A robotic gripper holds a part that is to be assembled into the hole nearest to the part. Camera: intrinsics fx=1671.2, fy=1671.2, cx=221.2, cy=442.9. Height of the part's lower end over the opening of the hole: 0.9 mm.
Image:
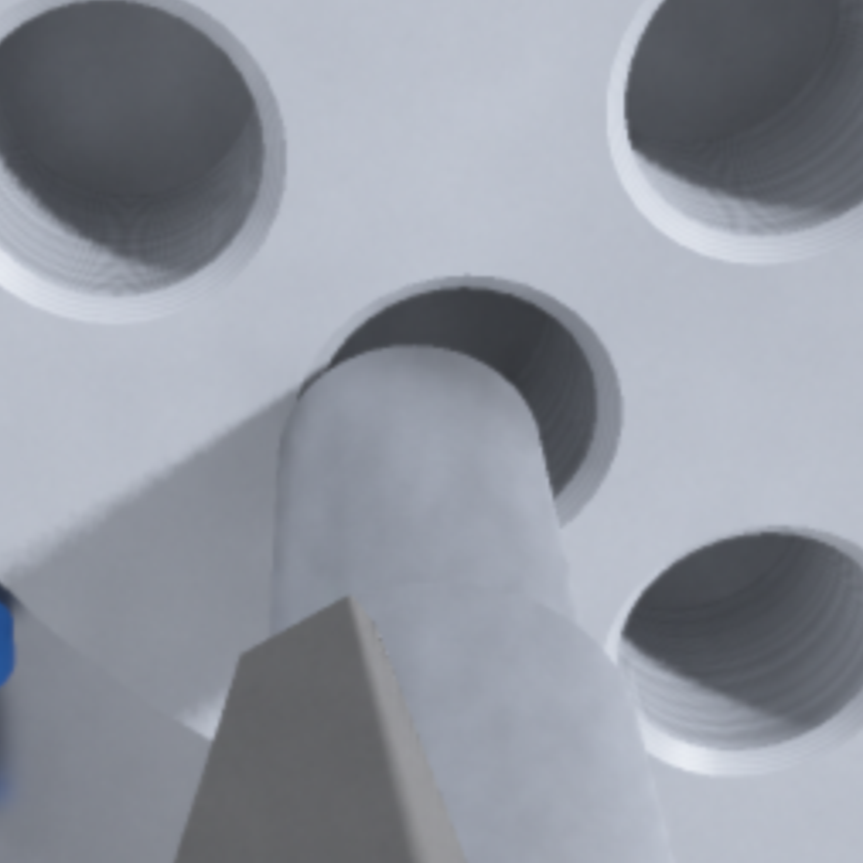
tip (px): (408, 462)
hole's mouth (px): (457, 428)
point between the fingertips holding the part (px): (439, 798)
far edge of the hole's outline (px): (483, 546)
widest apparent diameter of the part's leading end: 263 px
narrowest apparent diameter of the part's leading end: 223 px
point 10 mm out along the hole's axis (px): (472, 483)
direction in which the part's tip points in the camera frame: [0.05, -0.50, 0.86]
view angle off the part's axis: 31 degrees
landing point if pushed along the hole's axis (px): (407, 458)
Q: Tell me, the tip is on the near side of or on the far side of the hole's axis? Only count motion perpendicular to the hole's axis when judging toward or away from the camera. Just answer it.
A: far side
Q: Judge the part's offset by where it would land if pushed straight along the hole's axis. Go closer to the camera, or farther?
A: Closer.
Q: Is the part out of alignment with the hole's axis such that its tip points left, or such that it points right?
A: right
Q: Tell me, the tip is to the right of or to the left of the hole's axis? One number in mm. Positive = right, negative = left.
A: -4.9
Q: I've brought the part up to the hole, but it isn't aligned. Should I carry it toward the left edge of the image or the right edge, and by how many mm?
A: The right edge, 4.9 mm
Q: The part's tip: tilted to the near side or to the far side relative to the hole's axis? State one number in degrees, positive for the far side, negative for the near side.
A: -1
